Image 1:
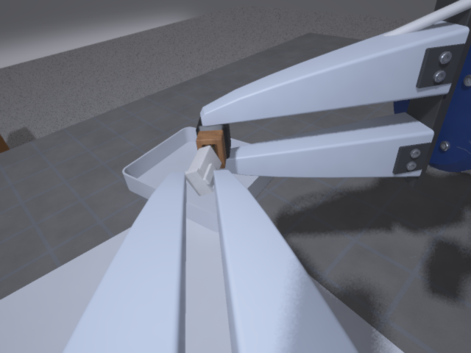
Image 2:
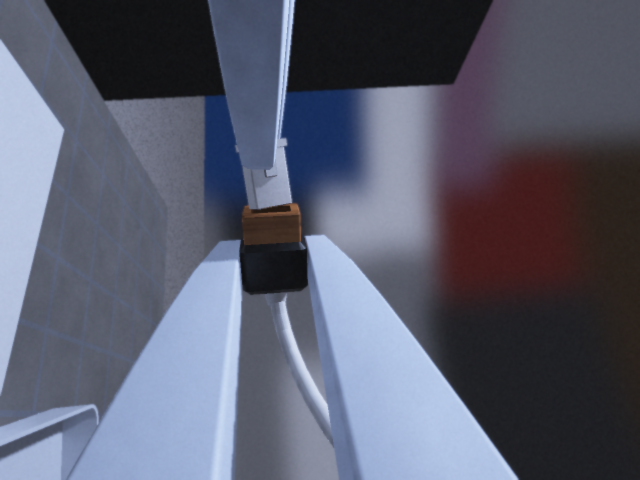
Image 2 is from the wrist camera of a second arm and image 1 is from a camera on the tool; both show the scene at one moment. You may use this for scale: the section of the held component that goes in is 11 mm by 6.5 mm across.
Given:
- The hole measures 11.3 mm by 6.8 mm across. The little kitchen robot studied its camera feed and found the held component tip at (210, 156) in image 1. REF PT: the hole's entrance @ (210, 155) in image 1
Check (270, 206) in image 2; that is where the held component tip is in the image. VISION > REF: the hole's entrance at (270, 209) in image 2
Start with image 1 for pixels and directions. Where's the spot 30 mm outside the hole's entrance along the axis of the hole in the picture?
(201, 199)

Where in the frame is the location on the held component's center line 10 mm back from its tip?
(203, 170)

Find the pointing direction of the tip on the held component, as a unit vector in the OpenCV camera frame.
[0.23, -0.67, 0.71]

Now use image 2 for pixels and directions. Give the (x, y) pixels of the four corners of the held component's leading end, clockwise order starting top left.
(248, 209), (283, 203), (292, 203), (256, 210)

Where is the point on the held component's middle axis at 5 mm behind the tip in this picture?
(268, 189)

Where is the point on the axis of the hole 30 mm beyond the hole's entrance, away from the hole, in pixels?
(264, 99)

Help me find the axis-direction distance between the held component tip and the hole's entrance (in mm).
1

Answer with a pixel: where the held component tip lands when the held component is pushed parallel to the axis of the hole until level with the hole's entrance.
(270, 209)

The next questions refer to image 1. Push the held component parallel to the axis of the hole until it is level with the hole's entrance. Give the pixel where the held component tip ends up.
(210, 155)

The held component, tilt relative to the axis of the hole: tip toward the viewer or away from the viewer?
Toward

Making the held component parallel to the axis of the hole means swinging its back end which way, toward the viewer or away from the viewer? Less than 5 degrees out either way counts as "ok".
Toward

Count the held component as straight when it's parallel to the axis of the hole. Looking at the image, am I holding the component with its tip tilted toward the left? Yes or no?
No

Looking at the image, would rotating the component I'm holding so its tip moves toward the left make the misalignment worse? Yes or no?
No

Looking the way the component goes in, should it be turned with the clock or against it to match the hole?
With it

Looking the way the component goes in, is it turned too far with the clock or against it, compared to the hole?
Against it

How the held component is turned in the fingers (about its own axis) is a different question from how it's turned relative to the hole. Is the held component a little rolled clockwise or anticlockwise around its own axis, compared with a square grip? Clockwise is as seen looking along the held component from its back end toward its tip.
Anticlockwise

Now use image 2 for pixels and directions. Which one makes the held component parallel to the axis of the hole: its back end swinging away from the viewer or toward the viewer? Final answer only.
Toward

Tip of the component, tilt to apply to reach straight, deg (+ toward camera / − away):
-10°
